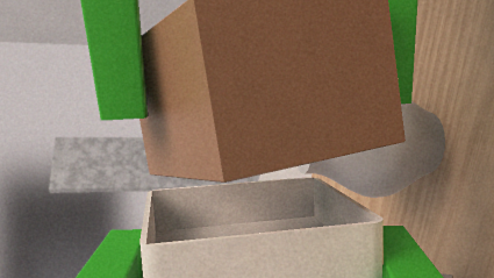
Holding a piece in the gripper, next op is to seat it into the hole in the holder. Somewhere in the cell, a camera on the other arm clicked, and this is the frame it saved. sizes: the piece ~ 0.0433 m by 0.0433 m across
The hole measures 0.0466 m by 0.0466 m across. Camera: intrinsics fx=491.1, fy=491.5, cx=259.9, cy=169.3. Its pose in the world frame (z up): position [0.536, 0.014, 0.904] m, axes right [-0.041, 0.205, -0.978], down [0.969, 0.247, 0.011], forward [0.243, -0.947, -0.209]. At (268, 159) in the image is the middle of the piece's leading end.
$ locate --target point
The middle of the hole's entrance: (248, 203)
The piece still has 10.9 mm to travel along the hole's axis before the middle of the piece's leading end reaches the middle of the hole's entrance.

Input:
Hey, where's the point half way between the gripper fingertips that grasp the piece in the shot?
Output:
(260, 110)

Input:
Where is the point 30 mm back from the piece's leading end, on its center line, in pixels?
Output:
(247, 27)

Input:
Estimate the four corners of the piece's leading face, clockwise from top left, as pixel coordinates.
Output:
(149, 175), (293, 146), (405, 142), (224, 183)

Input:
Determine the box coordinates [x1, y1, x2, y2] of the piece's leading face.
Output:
[149, 142, 405, 183]

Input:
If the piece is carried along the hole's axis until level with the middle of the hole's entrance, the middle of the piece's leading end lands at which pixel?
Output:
(269, 205)

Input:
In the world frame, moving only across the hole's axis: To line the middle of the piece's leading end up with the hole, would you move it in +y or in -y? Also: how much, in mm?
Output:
-y, 4 mm

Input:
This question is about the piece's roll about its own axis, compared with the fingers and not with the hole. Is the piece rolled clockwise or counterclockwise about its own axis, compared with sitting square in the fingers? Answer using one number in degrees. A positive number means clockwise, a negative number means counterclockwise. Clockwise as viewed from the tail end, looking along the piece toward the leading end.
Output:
-19

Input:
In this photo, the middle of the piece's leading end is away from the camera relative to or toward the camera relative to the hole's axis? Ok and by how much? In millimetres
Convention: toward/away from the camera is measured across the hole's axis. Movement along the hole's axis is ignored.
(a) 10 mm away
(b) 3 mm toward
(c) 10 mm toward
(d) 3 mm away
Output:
b

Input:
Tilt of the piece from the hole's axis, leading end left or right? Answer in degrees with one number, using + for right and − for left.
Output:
6

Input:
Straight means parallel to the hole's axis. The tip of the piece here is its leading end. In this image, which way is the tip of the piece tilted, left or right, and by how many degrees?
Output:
Right, 6 degrees

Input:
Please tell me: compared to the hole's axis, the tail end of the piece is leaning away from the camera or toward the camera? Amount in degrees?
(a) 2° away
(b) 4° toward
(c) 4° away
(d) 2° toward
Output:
c

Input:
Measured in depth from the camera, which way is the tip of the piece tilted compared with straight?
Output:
Toward the camera

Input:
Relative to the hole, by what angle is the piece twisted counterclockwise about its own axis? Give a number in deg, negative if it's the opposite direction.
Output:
19

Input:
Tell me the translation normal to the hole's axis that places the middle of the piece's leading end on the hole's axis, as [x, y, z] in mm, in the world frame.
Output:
[0.6, -3.8, 4.3]

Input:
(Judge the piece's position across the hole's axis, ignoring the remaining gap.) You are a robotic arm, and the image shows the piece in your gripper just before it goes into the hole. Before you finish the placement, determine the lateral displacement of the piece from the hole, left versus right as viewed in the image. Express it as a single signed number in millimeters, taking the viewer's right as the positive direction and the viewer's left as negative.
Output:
+5 mm

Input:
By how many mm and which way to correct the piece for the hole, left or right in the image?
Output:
5 mm left

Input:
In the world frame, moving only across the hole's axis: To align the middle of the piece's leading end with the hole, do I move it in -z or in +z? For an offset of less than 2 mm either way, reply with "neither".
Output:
+z

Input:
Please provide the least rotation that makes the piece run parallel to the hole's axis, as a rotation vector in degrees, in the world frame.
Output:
[0, -6, -5]

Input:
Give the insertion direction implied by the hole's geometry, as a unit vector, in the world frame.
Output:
[0.99, 0.08, -0.07]
